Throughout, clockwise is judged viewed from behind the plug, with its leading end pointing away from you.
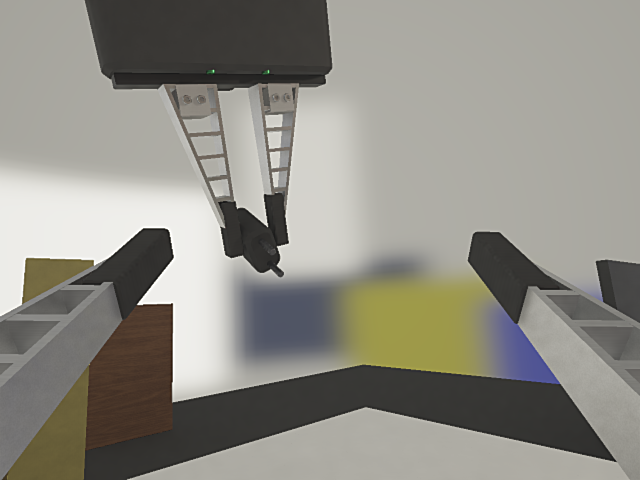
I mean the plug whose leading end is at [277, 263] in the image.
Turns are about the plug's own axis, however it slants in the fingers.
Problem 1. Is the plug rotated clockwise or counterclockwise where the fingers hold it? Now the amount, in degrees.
clockwise, 18°
